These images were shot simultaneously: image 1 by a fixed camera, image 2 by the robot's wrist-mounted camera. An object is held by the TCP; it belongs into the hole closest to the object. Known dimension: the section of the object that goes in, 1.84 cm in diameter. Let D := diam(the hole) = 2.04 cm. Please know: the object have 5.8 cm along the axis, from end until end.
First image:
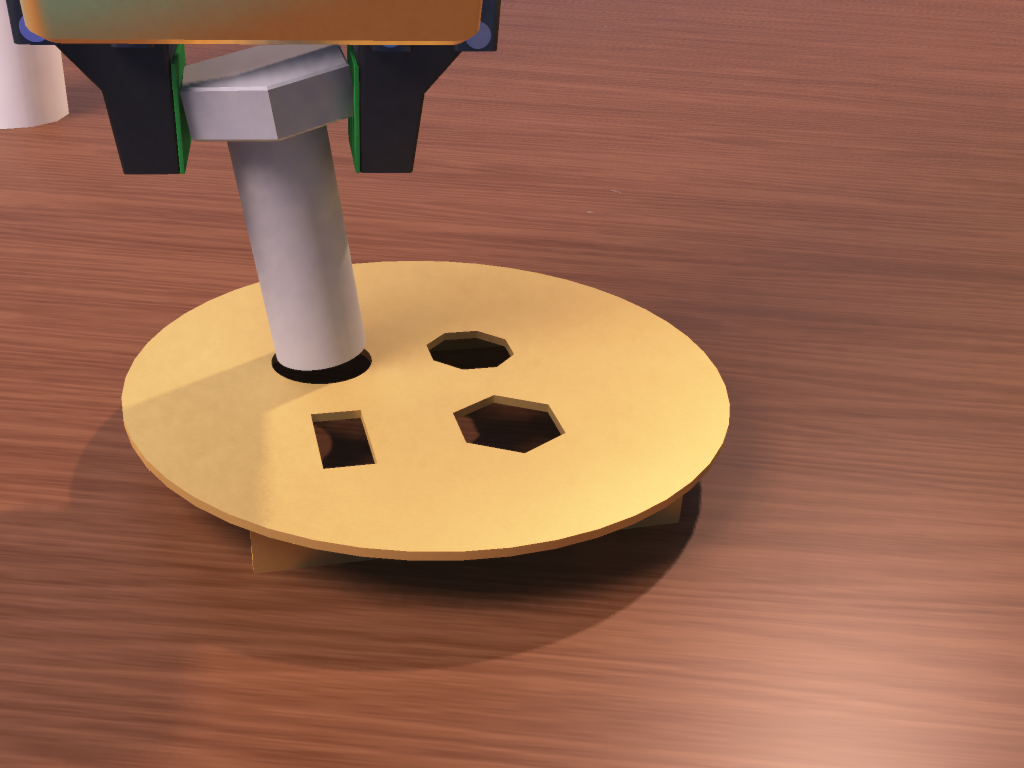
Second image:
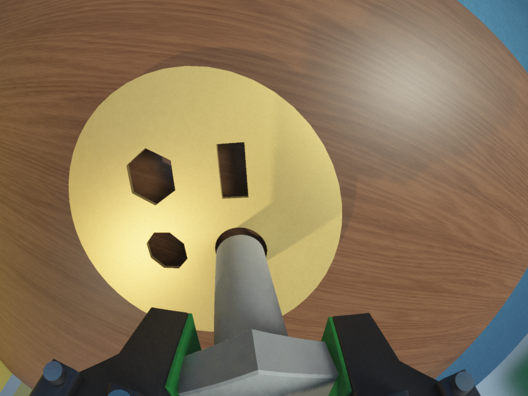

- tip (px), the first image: (321, 348)
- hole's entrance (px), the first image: (321, 360)
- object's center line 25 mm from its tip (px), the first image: (298, 235)
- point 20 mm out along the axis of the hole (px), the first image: (319, 270)
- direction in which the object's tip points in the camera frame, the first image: [0.09, 0.86, 0.50]
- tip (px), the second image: (240, 255)
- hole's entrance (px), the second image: (240, 250)
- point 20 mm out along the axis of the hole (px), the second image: (235, 284)
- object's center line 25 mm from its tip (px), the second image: (245, 301)
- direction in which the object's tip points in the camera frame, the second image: [-0.15, -0.34, 0.93]
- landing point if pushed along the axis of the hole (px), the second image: (240, 252)
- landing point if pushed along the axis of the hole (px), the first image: (321, 358)
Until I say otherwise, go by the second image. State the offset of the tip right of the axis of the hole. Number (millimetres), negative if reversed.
0
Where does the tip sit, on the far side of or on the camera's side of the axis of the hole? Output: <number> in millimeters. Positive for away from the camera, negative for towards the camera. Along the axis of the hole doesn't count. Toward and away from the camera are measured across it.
1
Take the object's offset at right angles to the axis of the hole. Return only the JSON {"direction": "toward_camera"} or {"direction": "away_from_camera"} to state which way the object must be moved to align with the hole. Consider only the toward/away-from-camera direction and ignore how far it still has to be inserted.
{"direction": "toward_camera"}
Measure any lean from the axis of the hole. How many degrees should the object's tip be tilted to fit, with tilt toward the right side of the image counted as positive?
9°
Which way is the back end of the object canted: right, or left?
It's canted right.
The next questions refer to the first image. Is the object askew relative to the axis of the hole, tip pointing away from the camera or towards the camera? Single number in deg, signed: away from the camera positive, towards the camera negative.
0
